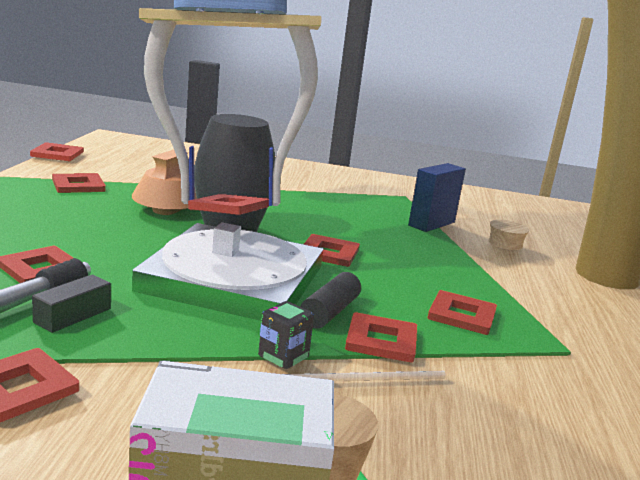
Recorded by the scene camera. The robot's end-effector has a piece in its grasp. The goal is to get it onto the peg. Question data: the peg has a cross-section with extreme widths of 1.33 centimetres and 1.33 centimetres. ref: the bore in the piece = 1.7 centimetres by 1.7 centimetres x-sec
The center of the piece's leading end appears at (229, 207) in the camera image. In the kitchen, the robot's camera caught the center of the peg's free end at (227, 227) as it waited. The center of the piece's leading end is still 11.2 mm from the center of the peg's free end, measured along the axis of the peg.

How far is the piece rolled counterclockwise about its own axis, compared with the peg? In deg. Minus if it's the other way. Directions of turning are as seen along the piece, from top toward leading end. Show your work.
Across its leading end, its midline runs from (204, 205) to (255, 210)
Matched to the peg, that would run from (201, 205) to (257, 209)
So it's rolled about 11° clockwise
So: -11

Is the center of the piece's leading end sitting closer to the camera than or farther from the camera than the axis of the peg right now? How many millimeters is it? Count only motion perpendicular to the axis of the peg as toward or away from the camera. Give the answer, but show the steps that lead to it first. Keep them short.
Leading end at (229, 207), peg at (227, 227)
Gap along the axis ≈ 11.2 mm
Pushed straight on, it lands at (228, 224)
Its miss has a component of 3.1 px farther from the camera
Scale that way ≈ 0.54 px/mm
Offset = 3.1 / 0.54 = 5.7 mm
So: farther, 5.7 mm

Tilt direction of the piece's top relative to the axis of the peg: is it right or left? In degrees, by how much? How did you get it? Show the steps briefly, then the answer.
Leading end at (229, 207)
10 mm back along its center line: (229, 192)
If it were straight, that would be at (230, 192)
The difference has a component of 1.2 px left
At about 1.6 px/mm, that's 1.2 / 1.6 = 0.7 mm
Its top leans asin(0.7 / 10) = 4° that way, so its leading end points right
So: left, 4°

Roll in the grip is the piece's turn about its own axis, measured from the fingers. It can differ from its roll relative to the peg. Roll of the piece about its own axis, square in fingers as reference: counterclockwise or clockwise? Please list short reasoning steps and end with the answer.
Across its leading end, its midline runs from (204, 205) to (255, 210)
Square in the fingers, that would run from (199, 207) to (259, 208)
So it's rolled about 28° clockwise
So: clockwise

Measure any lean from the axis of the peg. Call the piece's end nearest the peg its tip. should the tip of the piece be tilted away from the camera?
yes

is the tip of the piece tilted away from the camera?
no

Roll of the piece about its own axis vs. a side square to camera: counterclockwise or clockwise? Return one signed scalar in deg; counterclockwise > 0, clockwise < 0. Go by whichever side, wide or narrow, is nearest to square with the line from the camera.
-32
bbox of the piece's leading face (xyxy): [187, 201, 270, 214]
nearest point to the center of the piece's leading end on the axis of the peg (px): (228, 210)
